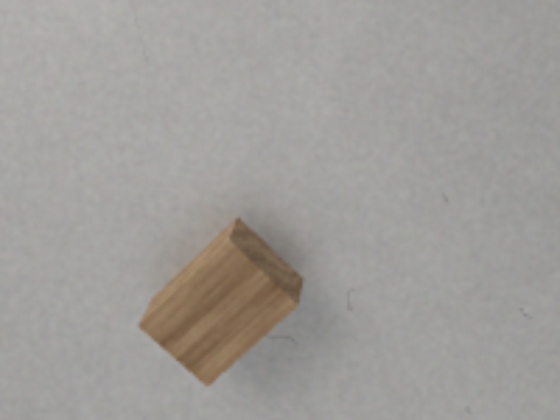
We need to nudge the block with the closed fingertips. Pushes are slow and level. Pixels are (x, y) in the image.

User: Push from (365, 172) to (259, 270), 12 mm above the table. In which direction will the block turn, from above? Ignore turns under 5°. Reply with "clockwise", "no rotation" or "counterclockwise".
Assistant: no rotation
